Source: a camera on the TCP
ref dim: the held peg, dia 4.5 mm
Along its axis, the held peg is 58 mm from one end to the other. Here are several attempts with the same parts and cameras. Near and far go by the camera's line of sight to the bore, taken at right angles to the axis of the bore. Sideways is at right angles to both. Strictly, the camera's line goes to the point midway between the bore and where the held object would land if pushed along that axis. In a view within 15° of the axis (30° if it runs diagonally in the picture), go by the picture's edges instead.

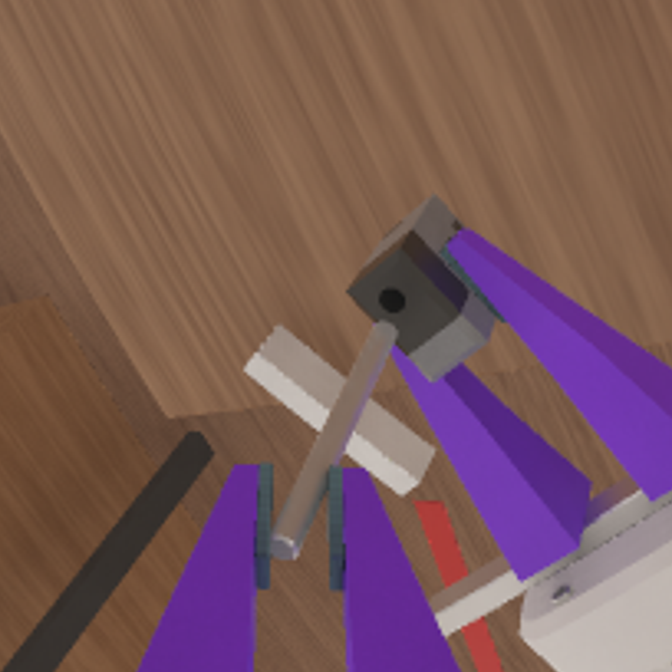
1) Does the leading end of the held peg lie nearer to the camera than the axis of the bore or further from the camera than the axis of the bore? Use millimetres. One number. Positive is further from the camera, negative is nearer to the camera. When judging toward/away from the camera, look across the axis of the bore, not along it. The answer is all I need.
3.4

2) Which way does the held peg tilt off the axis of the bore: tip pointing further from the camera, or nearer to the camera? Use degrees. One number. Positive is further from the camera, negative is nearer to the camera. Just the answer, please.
-4
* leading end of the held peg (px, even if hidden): [385, 330]
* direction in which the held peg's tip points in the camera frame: [0.14, -0.32, 0.94]
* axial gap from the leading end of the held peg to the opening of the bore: 4.7 mm

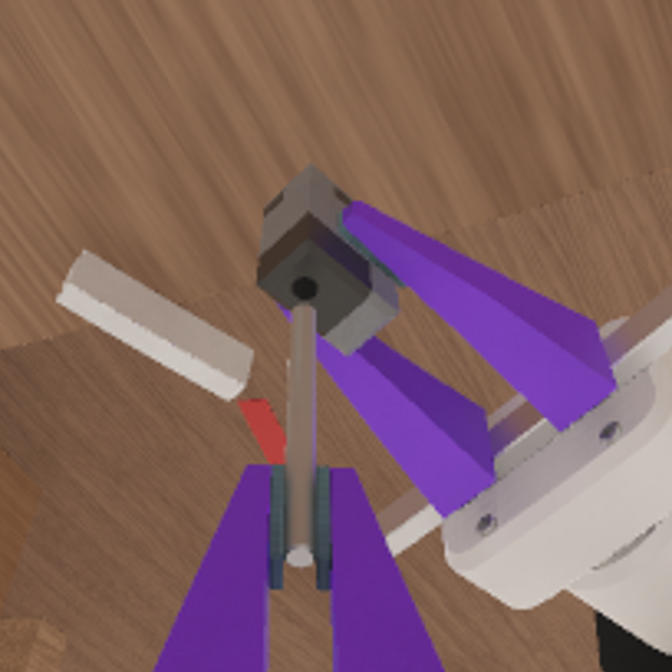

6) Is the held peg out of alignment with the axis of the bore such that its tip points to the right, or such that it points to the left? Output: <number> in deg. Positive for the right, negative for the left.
0

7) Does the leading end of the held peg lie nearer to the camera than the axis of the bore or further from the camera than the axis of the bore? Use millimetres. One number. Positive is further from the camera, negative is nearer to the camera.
0.0

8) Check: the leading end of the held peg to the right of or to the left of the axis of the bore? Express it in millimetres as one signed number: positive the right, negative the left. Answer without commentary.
0.0

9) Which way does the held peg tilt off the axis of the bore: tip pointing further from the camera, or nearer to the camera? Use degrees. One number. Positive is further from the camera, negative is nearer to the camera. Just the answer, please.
0
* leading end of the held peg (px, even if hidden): [304, 313]
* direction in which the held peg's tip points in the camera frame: [-0.14, -0.40, 0.91]
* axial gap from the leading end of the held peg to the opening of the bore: 8.0 mm

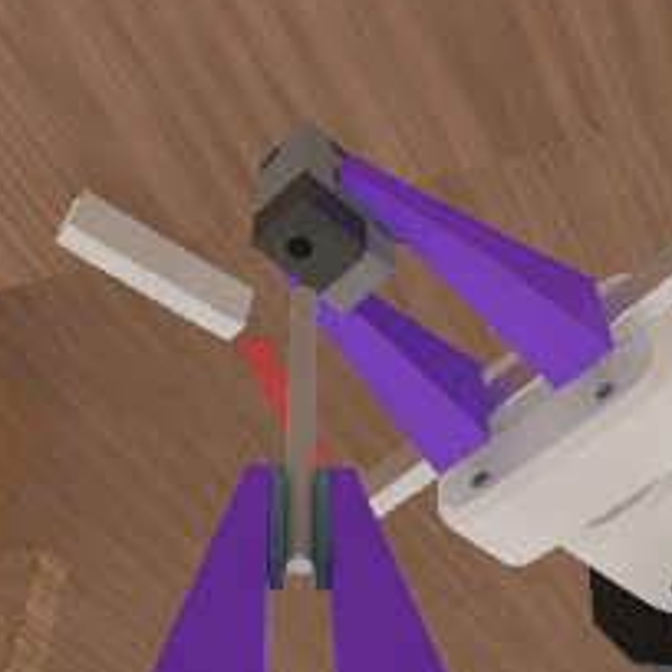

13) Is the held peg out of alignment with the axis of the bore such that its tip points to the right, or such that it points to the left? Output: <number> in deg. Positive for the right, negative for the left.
0

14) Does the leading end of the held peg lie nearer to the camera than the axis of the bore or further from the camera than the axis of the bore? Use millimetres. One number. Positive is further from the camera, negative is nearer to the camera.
2.3

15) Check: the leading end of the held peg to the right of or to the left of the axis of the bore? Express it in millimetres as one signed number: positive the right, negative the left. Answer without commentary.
1.1

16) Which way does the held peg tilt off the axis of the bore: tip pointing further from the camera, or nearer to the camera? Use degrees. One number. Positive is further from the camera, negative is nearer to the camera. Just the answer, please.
-2
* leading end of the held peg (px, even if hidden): [304, 294]
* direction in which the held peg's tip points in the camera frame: [-0.13, -0.49, 0.86]
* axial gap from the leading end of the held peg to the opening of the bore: 10.6 mm

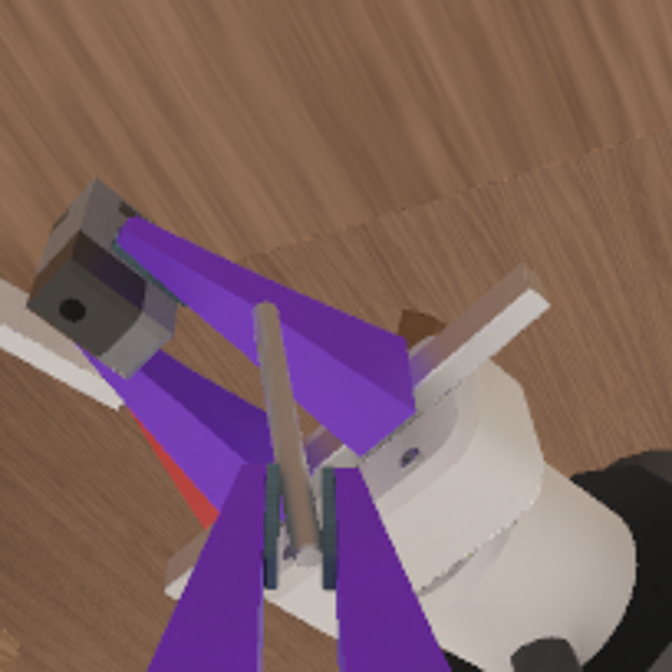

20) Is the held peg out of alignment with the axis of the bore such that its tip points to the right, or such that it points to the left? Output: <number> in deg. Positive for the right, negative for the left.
-5

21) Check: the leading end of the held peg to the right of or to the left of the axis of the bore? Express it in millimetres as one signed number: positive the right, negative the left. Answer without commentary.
33.3
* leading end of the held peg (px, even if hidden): [264, 311]
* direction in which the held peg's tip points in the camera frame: [-0.28, -0.41, 0.87]
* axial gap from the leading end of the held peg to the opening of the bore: 0.3 mm

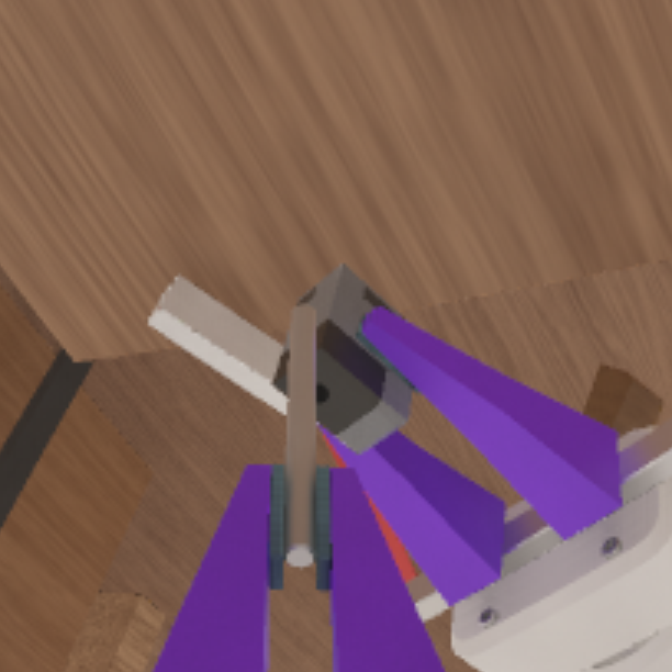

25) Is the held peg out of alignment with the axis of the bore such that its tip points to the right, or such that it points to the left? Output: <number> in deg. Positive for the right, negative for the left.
-8

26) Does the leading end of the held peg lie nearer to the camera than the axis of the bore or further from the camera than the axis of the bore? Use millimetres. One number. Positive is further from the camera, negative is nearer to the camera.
-21.0

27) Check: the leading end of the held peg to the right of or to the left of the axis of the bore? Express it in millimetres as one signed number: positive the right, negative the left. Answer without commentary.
-6.0
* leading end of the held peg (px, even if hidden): [304, 313]
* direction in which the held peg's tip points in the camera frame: [-0.14, -0.40, 0.91]
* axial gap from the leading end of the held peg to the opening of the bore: 5.3 mm

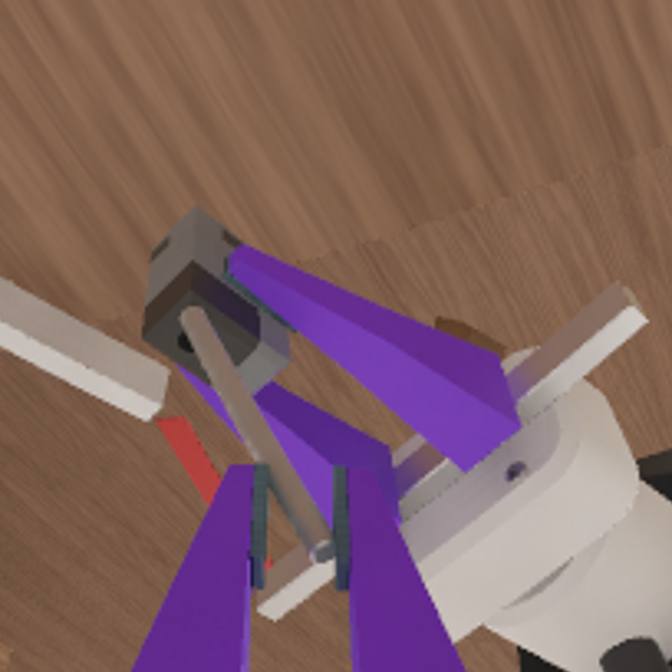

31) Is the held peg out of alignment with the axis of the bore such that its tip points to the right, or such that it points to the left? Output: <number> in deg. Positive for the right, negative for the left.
-19

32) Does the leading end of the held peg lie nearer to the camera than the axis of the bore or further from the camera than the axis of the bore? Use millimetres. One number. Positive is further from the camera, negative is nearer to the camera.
-6.0
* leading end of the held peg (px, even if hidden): [191, 315]
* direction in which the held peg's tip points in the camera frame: [-0.52, -0.40, 0.76]
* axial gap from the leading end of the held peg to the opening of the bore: 0.7 mm

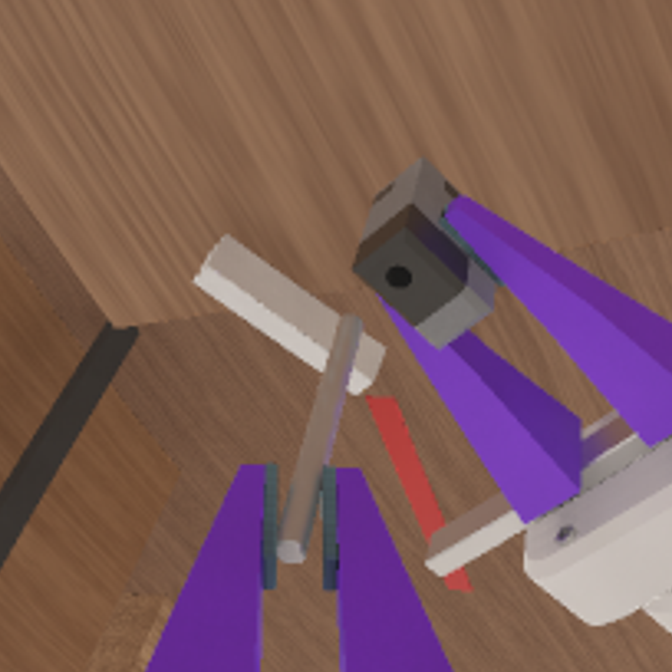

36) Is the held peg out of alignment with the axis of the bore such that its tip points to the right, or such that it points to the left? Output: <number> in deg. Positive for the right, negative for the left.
-1

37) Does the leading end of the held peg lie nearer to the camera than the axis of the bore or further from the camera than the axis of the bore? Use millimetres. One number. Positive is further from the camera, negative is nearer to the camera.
5.2

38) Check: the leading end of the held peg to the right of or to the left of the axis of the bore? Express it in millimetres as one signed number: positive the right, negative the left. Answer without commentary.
-6.1

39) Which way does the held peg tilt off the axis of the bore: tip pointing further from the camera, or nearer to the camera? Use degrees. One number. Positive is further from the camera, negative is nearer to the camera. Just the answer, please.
2
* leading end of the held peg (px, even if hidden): [350, 323]
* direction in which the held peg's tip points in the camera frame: [0.02, -0.35, 0.94]
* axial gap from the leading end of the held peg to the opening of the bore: 10.5 mm

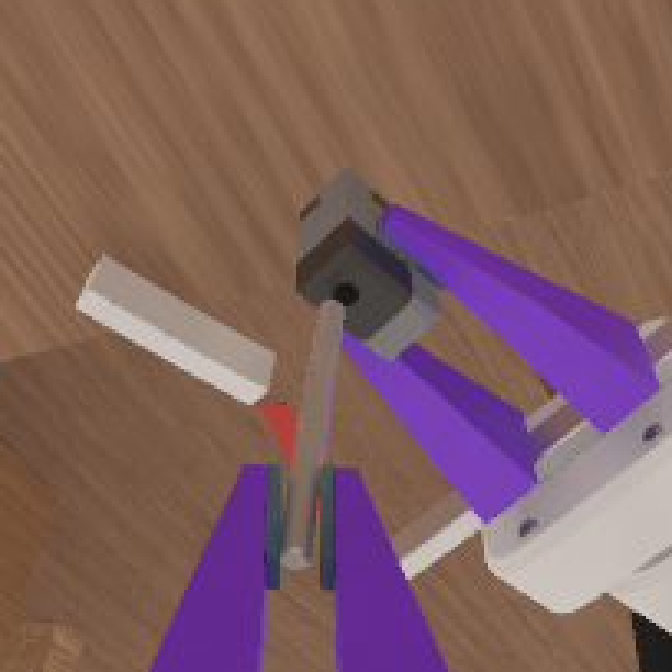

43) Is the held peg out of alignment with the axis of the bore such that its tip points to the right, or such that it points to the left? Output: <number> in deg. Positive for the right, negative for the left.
6

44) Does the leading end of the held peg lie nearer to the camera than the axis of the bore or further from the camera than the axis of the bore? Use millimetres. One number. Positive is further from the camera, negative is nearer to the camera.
-0.3

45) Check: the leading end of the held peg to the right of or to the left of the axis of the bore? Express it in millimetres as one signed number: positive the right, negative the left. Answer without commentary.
-2.5

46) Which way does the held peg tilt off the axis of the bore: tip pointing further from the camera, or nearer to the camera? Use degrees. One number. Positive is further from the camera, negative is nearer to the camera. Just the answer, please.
-2
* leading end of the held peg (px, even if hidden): [332, 308]
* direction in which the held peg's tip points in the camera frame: [-0.04, -0.42, 0.91]
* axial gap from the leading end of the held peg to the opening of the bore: 4.9 mm
